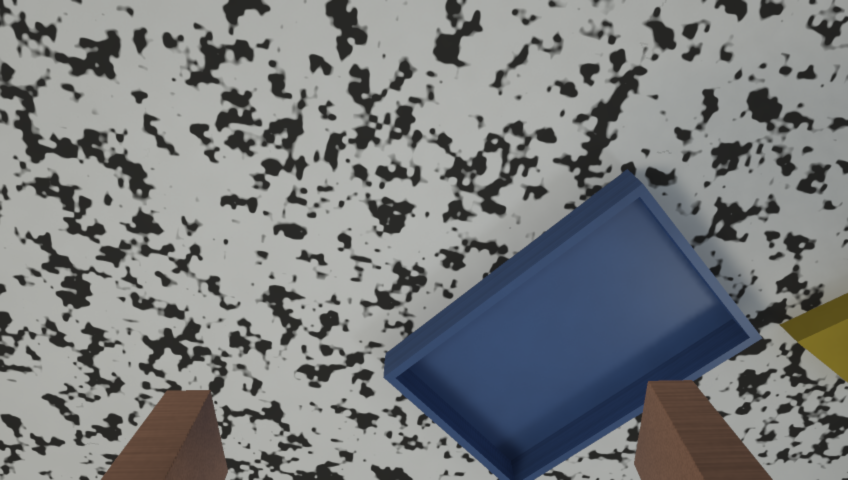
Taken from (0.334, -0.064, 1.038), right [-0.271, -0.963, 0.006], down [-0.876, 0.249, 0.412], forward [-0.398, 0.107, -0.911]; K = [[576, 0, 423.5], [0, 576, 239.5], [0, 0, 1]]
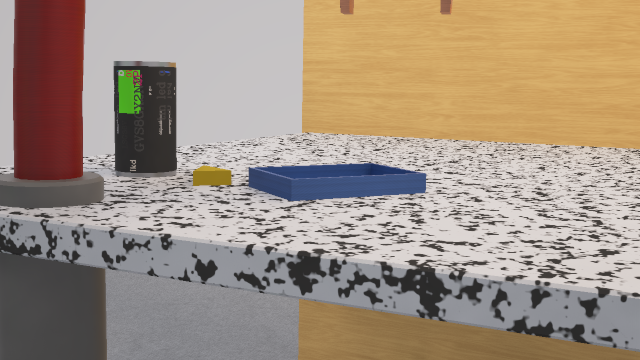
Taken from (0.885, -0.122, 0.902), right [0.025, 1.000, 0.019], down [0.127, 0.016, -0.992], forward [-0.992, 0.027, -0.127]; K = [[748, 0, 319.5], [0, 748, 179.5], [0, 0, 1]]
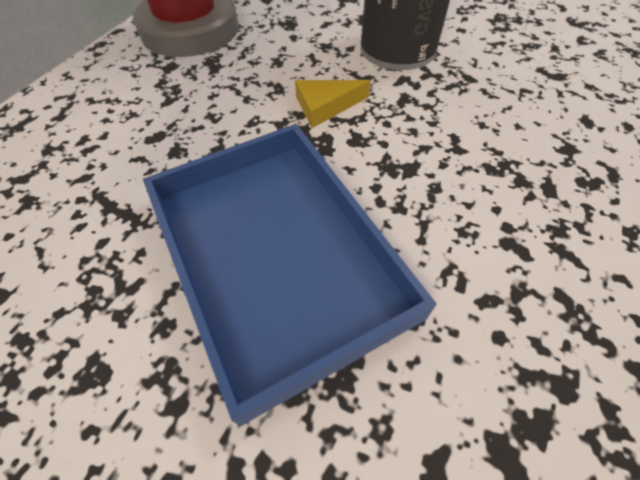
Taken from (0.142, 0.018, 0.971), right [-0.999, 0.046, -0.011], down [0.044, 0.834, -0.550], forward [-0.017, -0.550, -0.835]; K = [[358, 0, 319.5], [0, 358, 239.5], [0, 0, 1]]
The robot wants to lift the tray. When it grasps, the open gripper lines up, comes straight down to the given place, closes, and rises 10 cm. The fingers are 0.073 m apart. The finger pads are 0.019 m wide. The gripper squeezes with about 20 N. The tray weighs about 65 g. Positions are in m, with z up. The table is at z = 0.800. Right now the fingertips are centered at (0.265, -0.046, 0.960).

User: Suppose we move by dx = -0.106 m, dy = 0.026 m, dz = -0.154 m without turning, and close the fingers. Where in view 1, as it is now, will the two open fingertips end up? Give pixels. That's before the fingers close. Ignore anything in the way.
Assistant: (357, 380) and (505, 377)

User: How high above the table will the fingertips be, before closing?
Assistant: 0.006 m

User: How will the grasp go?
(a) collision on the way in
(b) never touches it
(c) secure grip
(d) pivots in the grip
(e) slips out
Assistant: c
